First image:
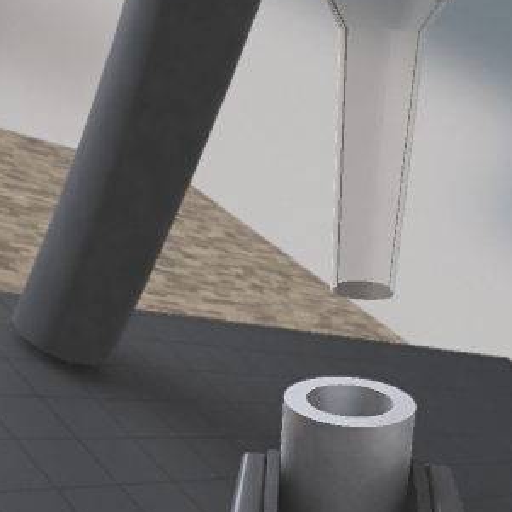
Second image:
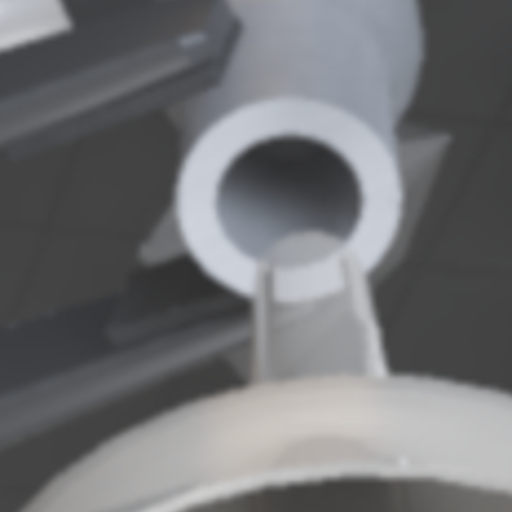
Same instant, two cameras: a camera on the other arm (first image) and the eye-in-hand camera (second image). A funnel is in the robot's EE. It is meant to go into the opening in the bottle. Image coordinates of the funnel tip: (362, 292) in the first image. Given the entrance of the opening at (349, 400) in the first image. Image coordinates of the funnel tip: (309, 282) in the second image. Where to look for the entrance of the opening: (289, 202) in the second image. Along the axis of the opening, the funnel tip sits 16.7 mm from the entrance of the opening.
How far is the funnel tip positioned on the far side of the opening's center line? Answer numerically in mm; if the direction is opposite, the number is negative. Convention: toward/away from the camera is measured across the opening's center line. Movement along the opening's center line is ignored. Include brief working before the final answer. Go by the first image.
The first image: tip at (362, 292), opening at (349, 400)
The second image: tip at (309, 282), opening at (289, 202)
Let g be the gap along the axis, d the offset away from the first image's camera, and s the offset to the right in the first image
s ≈ 0.6 mm
In the first image it looks 16.1 mm out along the axis: 0.93 g + 0.37 d = 16.1
In the second image it looks 1.6 mm across the axis (right is positive): 0.94 d + 0.33 s = 1.6
Solving: g = 16.7 mm, d = 1.5 mm
So: 1.5
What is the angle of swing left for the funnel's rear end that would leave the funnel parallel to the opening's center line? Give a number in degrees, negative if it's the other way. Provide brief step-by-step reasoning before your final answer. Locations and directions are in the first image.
Tip at (362, 292)
30 mm back along its center line: (378, 81)
If it were straight, that would be at (380, 81)
The difference has a component of 1.9 px left
At about 7.29 px/mm, that's 1.9 / 7.29 = 0.3 mm
Its rear end leans asin(0.3 / 30) = 1° that way, so its tip points right
So: -1
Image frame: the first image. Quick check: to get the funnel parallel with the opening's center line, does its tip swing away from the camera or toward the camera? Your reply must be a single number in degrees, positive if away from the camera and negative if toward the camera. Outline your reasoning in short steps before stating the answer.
If it were straight, the funnel would be seen about 75° from end-on
It's seen about 76° from end-on
Its rear end leans 76 - 75 = 1° away from the camera, so its tip points toward the camera
So: 1
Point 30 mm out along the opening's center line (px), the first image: (366, 204)
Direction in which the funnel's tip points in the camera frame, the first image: [-0.03, 0.95, 0.31]
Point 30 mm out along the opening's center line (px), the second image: (292, 354)
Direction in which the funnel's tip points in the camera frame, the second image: [0.04, -0.48, 0.87]
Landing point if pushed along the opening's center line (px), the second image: (306, 202)
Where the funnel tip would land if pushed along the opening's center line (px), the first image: (353, 397)
